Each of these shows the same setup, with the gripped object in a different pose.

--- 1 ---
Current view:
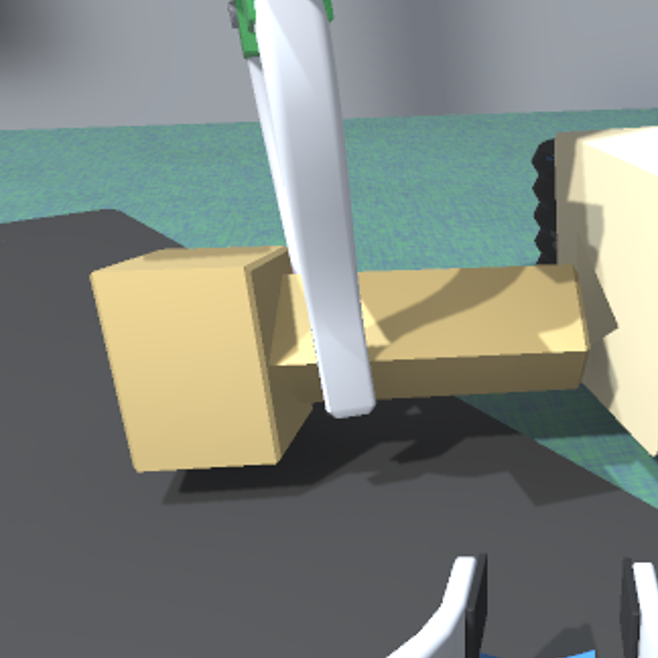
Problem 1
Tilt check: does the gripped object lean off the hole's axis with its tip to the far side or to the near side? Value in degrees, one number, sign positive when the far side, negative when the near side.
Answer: -13.2
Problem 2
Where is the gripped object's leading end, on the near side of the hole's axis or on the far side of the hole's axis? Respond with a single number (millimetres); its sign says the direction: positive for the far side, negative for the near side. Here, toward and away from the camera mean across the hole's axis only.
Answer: -6
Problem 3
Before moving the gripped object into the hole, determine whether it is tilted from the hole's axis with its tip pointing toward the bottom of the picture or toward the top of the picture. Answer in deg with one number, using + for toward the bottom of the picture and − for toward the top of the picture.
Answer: 4.8
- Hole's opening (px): [591, 303]

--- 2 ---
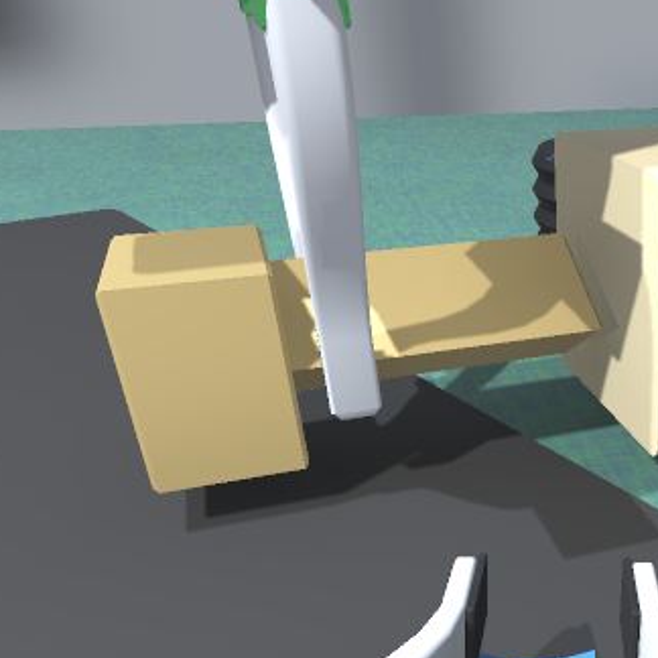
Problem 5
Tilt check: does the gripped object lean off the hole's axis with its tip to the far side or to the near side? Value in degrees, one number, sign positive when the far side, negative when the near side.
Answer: 0.0
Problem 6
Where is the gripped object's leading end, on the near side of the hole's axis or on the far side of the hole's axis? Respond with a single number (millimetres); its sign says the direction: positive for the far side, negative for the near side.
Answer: 0
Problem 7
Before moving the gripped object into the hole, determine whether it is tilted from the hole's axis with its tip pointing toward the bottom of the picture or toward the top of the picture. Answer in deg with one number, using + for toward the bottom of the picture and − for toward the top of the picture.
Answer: 0.0
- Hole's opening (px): [591, 303]

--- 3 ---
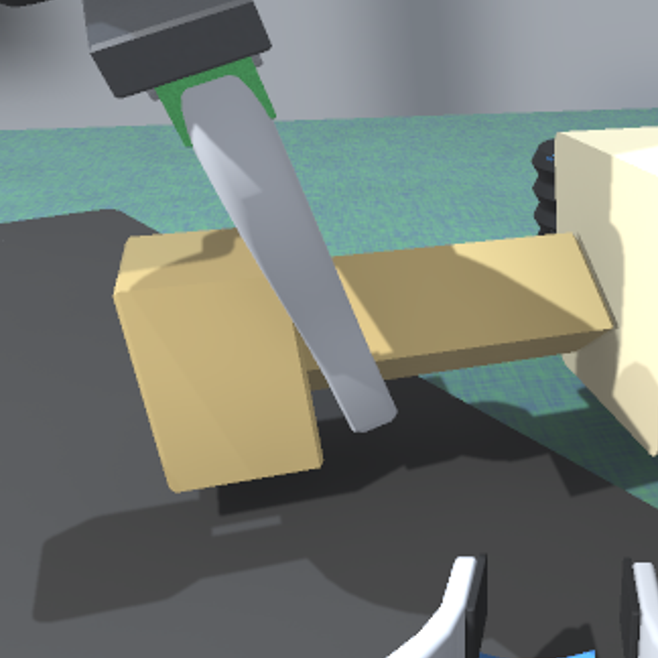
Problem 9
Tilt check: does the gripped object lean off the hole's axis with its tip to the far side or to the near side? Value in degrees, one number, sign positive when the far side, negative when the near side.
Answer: -0.1
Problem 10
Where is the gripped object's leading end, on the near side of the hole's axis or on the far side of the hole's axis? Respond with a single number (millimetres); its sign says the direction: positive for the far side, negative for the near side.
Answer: 0
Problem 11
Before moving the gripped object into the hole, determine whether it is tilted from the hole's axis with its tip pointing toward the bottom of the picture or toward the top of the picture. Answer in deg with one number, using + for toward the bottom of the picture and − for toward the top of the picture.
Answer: -0.2
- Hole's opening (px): [591, 303]

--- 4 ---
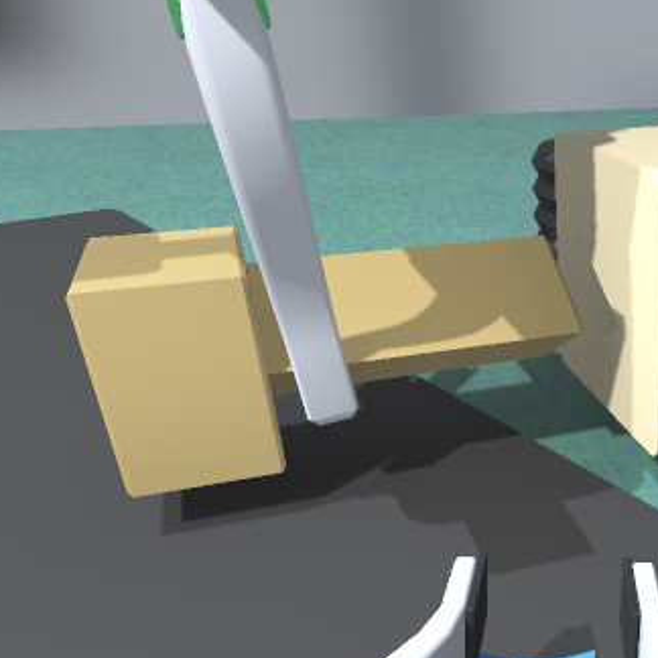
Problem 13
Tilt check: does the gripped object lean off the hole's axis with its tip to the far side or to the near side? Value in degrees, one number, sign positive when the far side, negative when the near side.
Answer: -0.1
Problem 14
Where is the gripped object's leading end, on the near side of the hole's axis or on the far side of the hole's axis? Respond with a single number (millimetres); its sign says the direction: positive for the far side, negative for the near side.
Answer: 0
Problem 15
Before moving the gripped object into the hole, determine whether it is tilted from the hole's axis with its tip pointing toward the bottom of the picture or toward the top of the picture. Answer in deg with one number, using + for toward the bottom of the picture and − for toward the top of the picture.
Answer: 0.0
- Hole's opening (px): [591, 303]

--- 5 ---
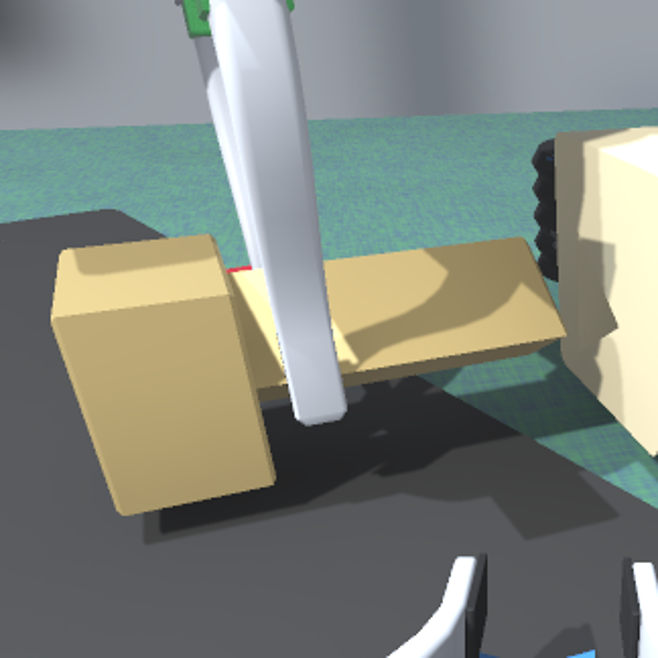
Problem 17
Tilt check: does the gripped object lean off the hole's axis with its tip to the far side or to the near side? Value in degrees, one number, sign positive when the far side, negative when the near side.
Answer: 2.8
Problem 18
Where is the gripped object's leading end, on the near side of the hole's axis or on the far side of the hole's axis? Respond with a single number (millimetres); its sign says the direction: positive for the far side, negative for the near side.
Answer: 3
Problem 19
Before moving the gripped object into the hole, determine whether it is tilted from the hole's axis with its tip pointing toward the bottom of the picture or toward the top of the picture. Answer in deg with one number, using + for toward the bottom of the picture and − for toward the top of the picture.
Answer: -1.7
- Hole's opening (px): [591, 303]

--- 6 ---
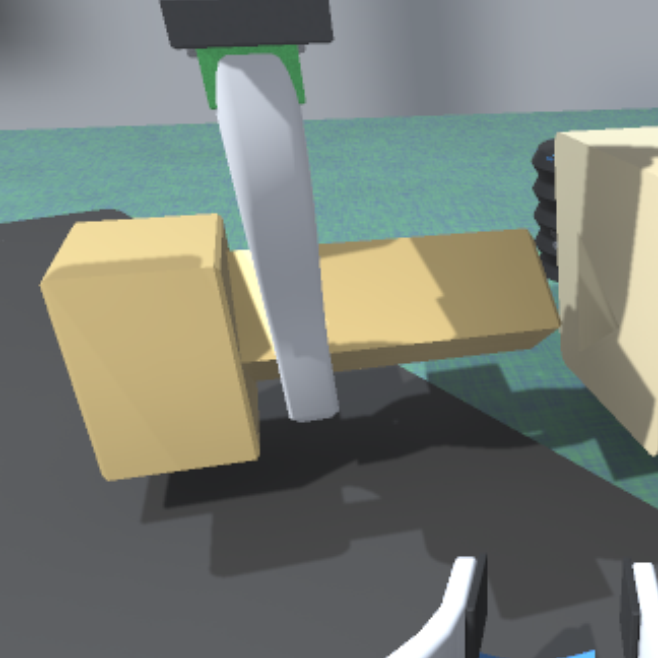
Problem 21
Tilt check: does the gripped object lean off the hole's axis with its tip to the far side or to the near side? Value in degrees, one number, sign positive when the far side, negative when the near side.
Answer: -2.2
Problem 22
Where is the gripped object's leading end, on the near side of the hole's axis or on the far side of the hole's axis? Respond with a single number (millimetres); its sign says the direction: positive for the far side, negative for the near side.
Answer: 2
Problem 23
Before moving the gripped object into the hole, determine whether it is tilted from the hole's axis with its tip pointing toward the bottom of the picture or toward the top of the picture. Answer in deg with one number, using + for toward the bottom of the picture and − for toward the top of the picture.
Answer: 1.0
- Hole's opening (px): [591, 303]

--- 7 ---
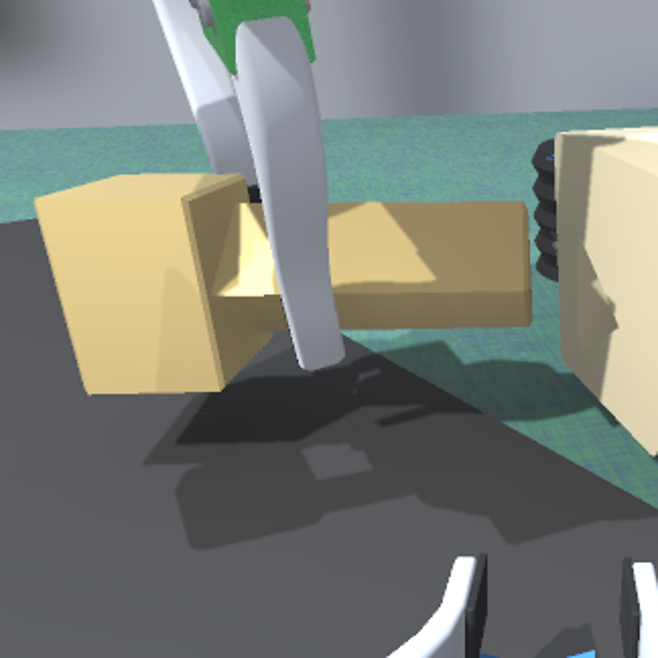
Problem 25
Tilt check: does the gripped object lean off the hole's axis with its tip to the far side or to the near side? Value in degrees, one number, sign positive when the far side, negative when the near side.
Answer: -17.2
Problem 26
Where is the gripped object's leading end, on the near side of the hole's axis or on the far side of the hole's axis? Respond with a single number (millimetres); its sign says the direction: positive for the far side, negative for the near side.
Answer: 2
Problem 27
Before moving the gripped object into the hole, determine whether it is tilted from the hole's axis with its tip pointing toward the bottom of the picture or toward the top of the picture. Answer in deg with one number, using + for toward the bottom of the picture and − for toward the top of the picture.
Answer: 5.7
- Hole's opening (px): [591, 303]
